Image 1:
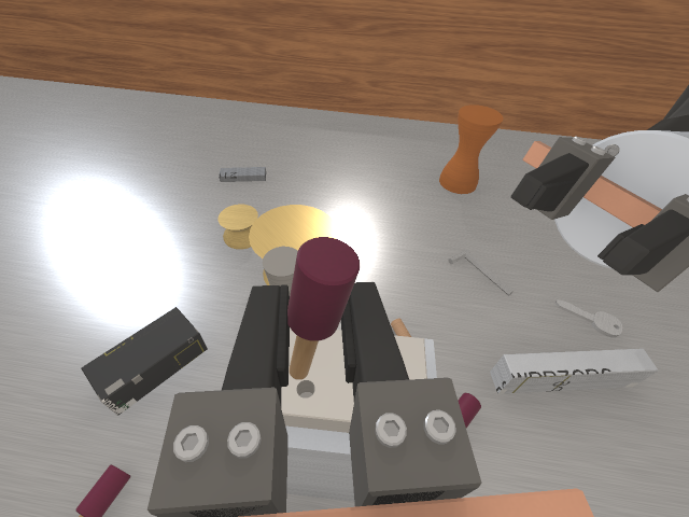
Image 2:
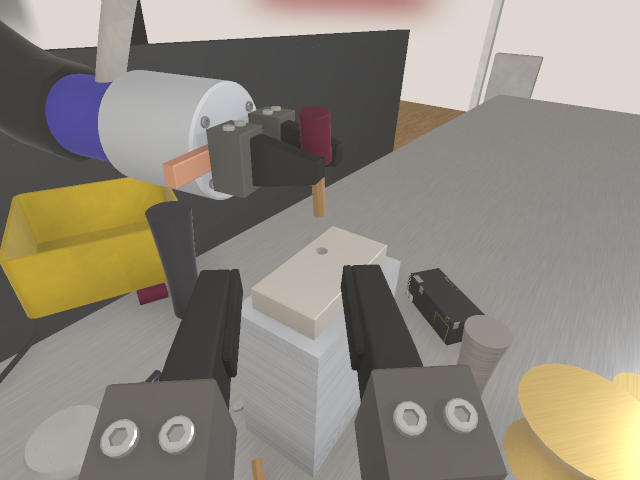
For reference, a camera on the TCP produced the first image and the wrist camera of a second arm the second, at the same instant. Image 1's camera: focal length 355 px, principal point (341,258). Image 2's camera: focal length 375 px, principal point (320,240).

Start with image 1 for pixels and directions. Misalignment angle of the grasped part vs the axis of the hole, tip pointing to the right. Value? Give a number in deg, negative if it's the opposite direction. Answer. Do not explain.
-9.5

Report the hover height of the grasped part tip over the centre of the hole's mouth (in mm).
21 mm

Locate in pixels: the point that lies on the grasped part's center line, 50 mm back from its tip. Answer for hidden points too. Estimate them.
(327,264)

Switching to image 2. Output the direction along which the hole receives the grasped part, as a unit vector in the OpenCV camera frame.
[-0.03, 0.84, 0.53]

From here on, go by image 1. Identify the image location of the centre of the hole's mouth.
(305,388)

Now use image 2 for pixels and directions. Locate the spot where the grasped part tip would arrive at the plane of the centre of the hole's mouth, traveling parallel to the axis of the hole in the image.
(318,248)

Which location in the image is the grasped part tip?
(319,213)

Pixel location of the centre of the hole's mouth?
(321,250)

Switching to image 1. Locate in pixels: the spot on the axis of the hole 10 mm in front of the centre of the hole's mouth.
(304,377)

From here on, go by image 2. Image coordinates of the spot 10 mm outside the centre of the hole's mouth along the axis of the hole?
(322,234)

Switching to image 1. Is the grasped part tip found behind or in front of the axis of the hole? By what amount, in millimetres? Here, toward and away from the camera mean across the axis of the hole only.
in front, 2 mm

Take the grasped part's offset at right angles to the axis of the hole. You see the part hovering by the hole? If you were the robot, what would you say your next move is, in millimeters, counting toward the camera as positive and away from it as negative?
-2 mm

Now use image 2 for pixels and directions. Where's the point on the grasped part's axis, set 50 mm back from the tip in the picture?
(314,116)

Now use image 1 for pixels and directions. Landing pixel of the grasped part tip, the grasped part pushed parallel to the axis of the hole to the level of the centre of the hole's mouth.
(301,396)

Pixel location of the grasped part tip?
(298,370)
